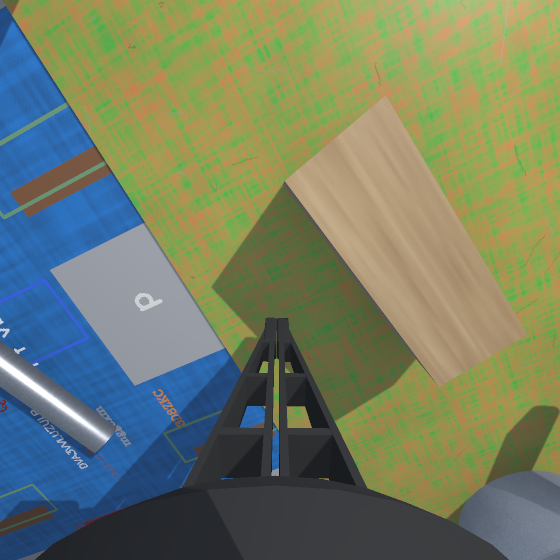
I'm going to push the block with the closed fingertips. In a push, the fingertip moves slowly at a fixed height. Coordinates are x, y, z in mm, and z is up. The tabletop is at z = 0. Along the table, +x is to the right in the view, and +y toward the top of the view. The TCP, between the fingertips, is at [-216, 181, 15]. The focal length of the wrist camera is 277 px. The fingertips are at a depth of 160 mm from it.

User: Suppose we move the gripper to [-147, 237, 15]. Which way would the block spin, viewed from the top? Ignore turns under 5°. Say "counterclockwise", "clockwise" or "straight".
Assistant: clockwise

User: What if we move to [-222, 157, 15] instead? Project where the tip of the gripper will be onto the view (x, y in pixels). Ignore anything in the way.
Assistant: [266, 362]

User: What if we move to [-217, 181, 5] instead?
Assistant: [274, 318]

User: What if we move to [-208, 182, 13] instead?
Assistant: [289, 323]
